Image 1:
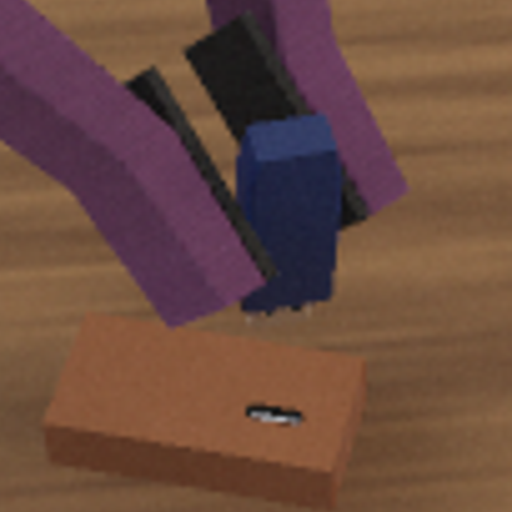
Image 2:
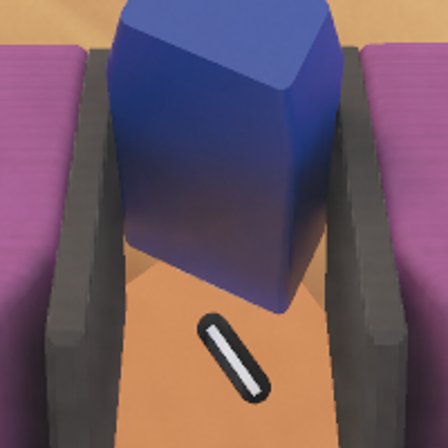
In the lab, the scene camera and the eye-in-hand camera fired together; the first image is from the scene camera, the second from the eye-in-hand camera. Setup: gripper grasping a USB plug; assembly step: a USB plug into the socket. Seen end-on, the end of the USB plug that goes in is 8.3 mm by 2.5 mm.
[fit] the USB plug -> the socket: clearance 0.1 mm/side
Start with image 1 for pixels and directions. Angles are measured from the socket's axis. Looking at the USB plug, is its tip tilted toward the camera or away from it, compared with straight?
away

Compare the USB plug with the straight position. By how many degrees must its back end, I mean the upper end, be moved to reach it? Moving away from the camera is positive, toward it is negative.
+5°

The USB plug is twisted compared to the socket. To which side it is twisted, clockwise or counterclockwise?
Counterclockwise

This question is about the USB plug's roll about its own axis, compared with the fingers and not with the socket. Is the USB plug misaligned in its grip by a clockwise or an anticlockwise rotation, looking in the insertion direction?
Clockwise

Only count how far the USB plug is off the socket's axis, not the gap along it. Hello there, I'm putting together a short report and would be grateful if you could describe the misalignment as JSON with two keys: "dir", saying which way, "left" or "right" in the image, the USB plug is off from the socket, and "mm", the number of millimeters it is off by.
{"dir": "right", "mm": 1.3}

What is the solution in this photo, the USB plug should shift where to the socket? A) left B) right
A

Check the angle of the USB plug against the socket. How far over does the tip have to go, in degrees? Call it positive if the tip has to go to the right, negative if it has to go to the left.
+4°

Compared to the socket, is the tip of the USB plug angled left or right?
Left.

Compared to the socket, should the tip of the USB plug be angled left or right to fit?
Right.
